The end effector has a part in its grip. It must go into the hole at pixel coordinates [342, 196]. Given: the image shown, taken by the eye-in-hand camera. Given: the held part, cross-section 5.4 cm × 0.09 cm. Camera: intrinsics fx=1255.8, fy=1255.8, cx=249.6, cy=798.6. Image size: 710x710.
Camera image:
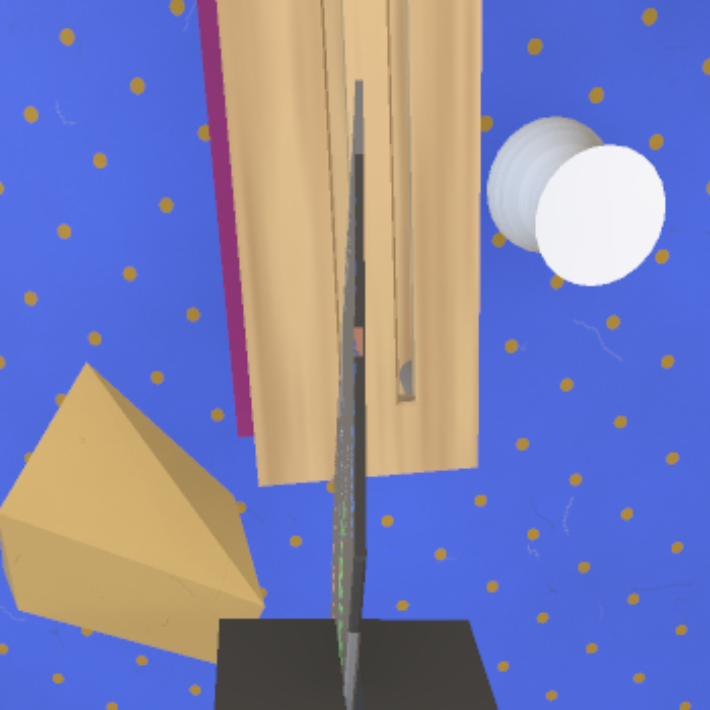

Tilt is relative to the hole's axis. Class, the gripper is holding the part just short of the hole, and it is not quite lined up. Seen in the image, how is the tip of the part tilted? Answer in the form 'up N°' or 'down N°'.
up 16.8°
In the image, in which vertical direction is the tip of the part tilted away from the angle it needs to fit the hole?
Up
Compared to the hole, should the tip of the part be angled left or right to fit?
Left.
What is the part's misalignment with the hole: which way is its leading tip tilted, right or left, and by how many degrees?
Right, 3.3 degrees
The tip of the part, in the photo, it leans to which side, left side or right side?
right
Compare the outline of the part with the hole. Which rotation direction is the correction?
Counterclockwise
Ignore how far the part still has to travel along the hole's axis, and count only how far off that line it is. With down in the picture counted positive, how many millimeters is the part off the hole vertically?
11.5 mm
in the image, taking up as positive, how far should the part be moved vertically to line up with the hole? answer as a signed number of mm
+11.5 mm
